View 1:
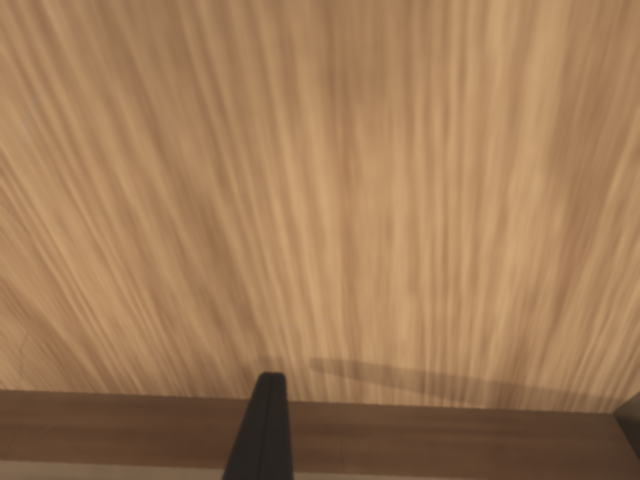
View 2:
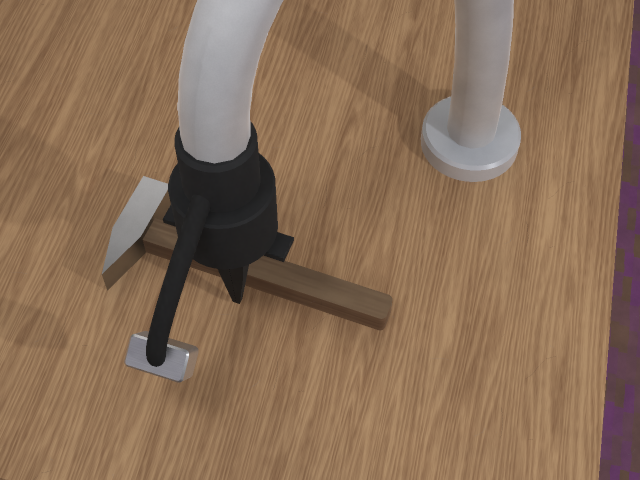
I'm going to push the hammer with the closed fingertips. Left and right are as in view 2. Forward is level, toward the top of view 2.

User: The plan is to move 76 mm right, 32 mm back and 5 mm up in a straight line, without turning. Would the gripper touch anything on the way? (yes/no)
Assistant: no
